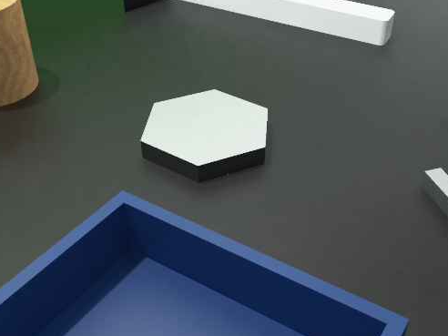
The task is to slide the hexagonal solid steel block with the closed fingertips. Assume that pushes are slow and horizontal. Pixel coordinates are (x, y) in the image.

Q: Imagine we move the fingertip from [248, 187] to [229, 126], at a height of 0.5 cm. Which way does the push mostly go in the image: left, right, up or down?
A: up

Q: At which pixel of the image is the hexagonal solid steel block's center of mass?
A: [207, 132]

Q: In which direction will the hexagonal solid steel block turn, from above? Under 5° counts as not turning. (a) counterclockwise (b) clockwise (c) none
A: a
